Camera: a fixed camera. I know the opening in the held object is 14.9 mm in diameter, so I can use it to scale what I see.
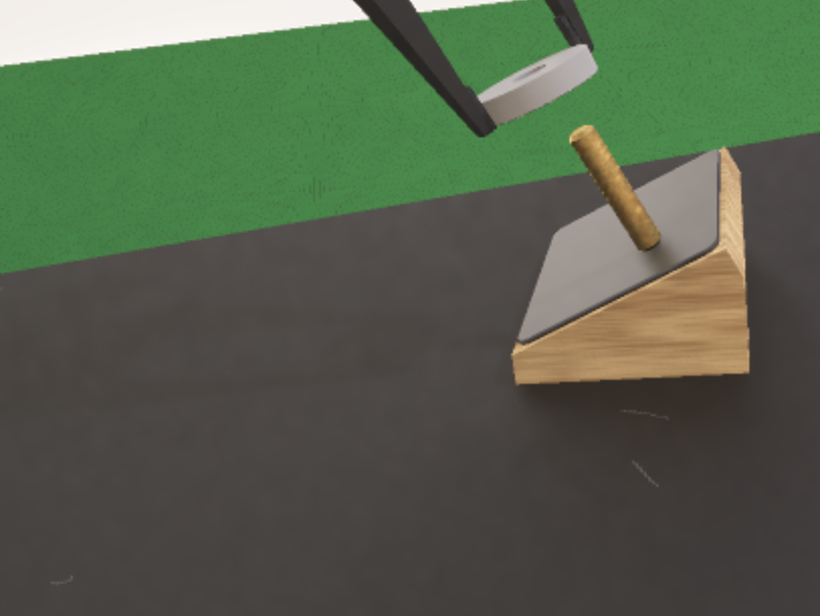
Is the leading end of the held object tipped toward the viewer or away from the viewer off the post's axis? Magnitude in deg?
Toward, 3°
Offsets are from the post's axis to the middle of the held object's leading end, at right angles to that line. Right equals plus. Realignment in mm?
5.6 mm
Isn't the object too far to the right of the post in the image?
No
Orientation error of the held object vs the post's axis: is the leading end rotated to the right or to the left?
Left
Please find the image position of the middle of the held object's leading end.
(540, 97)
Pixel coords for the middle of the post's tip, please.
(579, 130)
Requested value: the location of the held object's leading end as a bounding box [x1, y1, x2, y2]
[482, 67, 598, 128]
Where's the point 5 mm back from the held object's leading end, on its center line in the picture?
(534, 85)
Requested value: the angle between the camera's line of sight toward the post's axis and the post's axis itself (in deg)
77°
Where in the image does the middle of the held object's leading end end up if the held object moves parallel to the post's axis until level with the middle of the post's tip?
(565, 137)
